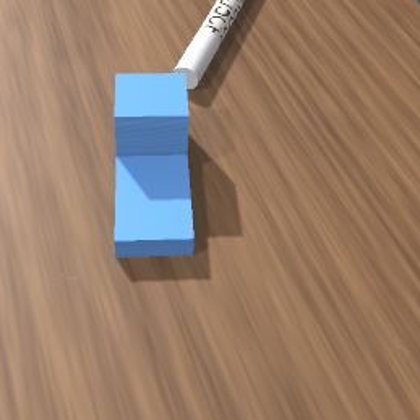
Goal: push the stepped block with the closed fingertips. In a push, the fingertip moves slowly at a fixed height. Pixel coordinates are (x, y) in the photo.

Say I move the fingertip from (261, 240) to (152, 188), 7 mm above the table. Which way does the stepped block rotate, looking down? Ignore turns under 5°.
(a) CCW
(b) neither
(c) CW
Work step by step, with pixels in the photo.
In the photo, it goes mostly left.
The center of mass is at (151, 148). Projected to the push's height, it's at (151, 160).
The push's line passes below the center of mass.
Pushing left, below the center of mass, turns it clockwise.
Answer: c
